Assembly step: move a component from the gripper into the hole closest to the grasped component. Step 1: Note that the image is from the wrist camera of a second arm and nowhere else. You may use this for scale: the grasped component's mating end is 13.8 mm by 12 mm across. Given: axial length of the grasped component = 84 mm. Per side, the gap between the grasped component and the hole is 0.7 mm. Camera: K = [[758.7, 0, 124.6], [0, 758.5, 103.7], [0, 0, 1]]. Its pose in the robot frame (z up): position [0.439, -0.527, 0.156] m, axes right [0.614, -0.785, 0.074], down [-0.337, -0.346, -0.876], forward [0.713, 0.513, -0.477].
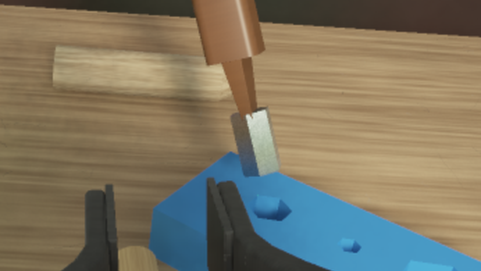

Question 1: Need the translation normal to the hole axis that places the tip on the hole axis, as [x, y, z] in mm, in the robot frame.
[-0.3, -4.9, 0.0]

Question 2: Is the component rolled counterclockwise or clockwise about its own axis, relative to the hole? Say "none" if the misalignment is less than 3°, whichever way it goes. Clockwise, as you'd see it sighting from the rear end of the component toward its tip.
Counterclockwise

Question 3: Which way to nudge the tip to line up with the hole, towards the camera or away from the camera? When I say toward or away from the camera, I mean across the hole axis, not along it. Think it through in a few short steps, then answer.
Tip at x=262, y=171, hole at x=269, y=207
Gap along the axis ≈ 12.3 mm
Pushed straight in, it lands at x=257, y=201
Its miss has a component of 3.6 px away from the camera
Scale that way ≈ 1.67 px/mm
Offset = 3.6 / 1.67 = 2.2 mm
Final answer: Towards

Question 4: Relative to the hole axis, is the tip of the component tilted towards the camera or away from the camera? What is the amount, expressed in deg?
Towards, 18°

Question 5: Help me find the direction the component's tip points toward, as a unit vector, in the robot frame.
[-0.12, -0.47, -0.87]

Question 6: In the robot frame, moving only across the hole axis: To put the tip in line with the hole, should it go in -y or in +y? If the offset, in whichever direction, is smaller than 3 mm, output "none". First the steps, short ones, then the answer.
Move right ≈ 4.4 mm, along [0.38, -0.92, 0.00]
Move away from the camera ≈ -2.2 mm, along [0.92, 0.38, 0.00]
y: 4.4 × -0.92 + -2.2 × 0.38 = -4.9 mm
Final answer: -y

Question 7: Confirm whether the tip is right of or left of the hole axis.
Left

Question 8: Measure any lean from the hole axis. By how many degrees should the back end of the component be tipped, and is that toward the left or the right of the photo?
23°, toward the right.

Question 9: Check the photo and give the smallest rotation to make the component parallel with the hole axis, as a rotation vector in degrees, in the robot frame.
[28, -7, 0]

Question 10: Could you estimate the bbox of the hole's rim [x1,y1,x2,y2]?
[248, 195, 291, 220]

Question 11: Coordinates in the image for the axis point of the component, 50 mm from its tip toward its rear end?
x=229, y=25

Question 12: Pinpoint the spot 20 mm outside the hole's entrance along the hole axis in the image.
x=279, y=158

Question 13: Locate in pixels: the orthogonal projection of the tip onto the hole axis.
x=275, y=177
